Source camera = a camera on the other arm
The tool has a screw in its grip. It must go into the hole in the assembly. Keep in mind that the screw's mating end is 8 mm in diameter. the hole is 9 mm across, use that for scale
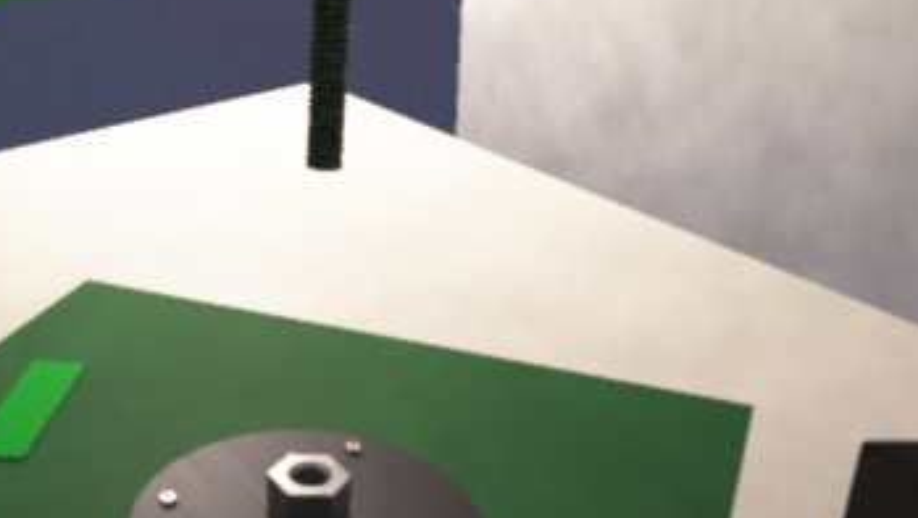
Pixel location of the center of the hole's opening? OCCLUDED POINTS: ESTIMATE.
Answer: [309, 473]
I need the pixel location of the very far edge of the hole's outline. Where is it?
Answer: [310, 463]
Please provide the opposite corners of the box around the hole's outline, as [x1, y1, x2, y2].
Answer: [291, 463, 327, 484]
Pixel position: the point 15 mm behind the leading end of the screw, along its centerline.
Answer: [327, 85]
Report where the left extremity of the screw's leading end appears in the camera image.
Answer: [304, 165]
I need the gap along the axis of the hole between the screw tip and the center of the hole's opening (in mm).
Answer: 73 mm
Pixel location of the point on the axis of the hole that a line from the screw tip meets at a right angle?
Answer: [323, 168]
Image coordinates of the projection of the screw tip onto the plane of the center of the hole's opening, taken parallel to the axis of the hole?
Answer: [310, 470]
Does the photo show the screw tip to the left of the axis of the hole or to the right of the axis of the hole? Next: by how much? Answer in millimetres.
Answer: 0 mm
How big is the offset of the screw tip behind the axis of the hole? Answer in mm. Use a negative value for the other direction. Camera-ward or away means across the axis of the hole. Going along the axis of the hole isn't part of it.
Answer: 1
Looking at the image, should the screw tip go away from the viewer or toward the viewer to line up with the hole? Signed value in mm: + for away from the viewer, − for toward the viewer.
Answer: -1
